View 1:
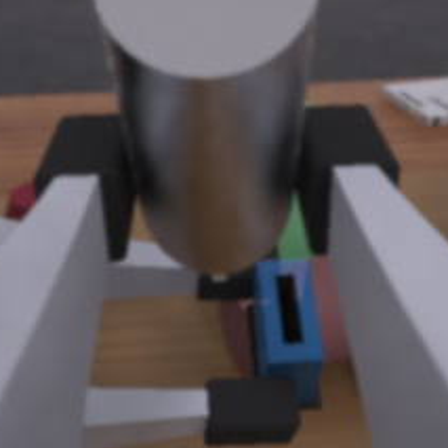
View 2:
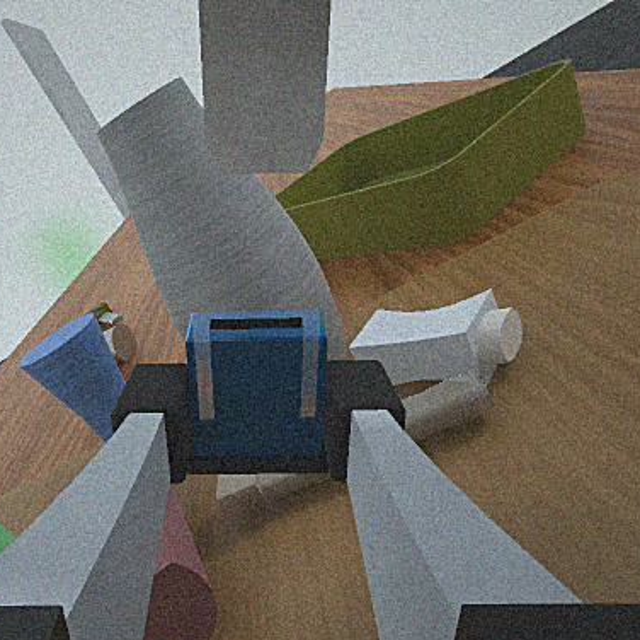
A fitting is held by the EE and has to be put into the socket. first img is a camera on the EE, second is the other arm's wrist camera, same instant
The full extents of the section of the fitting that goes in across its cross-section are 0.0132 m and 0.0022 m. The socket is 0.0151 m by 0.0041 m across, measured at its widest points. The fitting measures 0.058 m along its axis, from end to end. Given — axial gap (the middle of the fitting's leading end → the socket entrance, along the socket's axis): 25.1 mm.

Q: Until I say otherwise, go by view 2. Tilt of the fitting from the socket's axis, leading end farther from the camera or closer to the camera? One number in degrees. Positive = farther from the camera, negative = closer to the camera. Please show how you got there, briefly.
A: If it were straight, the fitting would be seen about 80° from end-on
It's seen about 79° from end-on
Its back end leans 80 - 79 = 1° closer to the camera, so its leading end points farther from the camera
Answer: +1

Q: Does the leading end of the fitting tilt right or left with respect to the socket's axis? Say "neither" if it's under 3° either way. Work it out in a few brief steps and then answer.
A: Leading end at (263, 172)
10 mm back along its center line: (264, 71)
If it were straight, that would be at (263, 71)
The difference has a component of 0.8 px right
At about 9.33 px/mm, that's 0.8 / 9.33 = 0.1 mm
Its back end leans asin(0.1 / 10) = 1° that way, so its leading end points left
Answer: neither

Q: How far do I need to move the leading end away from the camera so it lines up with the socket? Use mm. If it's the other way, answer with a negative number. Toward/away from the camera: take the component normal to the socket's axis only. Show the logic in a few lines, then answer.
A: View 2: leading end at (263, 172), socket at (256, 323)
View 1: leading end at (218, 254), socket at (288, 308)
Let g be the gap along the axis, d the offset away from view 2's camera, and s the offset to the right in view 2
s ≈ 1.2 mm
In view 2 it looks 17.4 mm out along the axis: 0.91 g + 0.41 d = 17.4
In view 1 it looks -12.8 mm across the axis (right is positive): 0.97 d + 0.24 s = -12.8
Solving: g = 25.2 mm, d = -13.5 mm
Answer: +13.5

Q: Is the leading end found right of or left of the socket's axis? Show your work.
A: Leading end at (263, 172), socket at (256, 323)
Gap along the axis ≈ 25.1 mm
Pushed straight in, it lands at (264, 362)
Its miss has a component of 8.2 px right
Scale that way ≈ 6.57 px/mm
Offset = 8.2 / 6.57 = 1.2 mm
Answer: Right

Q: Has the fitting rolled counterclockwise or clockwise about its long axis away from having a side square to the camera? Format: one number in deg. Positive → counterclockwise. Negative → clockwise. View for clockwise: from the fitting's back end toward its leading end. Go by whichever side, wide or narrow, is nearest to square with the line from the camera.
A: -1

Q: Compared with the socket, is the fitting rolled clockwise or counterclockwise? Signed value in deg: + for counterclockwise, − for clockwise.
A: -2
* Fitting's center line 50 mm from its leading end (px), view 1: (208, 28)
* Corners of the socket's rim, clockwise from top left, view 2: (210, 319), (301, 317), (303, 328), (208, 329)
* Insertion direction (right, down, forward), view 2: [0.03, 0.83, 0.56]
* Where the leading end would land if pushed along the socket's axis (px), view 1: (221, 317)
